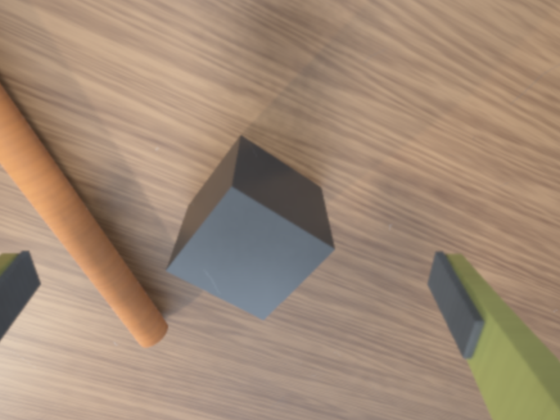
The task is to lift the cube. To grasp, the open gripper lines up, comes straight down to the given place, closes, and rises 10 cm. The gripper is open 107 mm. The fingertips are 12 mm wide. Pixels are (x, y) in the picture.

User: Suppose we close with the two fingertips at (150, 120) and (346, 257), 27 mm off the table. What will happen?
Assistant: It's held firmly, and lifts cleanly.
